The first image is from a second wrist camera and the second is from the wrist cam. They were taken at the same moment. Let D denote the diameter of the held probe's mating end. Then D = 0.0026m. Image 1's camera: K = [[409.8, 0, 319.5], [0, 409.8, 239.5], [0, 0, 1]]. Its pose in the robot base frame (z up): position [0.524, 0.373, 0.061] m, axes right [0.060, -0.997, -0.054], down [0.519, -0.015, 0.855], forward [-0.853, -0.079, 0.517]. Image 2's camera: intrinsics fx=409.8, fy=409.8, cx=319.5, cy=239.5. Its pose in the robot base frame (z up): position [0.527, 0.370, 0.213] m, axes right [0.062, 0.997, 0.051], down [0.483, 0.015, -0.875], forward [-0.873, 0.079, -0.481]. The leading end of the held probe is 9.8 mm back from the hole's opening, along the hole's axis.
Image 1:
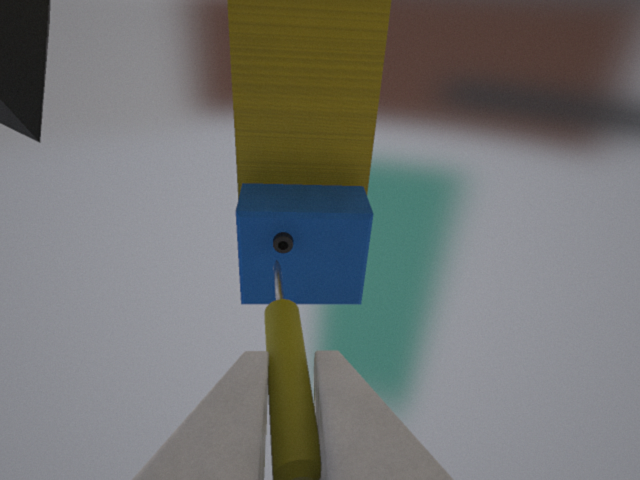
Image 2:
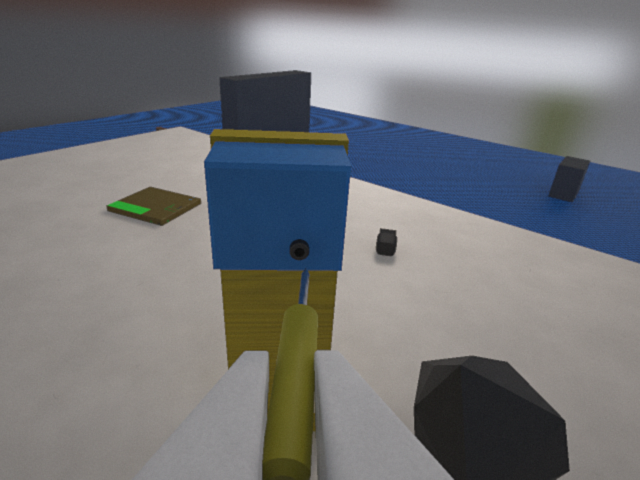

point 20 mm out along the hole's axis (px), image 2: (300, 284)
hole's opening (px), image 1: (283, 245)
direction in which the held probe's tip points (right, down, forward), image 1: [-0.15, -0.52, 0.84]
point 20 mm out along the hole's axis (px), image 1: (282, 279)
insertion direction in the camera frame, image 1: [-0.06, -0.52, 0.85]
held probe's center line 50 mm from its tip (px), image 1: (289, 383)

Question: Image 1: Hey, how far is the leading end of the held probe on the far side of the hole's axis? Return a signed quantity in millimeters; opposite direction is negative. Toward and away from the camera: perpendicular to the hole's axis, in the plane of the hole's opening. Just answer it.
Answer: -0.3
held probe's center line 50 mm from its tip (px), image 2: (293, 385)
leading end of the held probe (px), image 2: (306, 268)
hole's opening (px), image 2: (299, 252)

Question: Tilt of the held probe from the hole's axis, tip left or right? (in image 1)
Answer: left
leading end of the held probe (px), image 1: (276, 260)
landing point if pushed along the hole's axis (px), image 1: (277, 244)
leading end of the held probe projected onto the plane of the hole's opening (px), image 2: (305, 253)
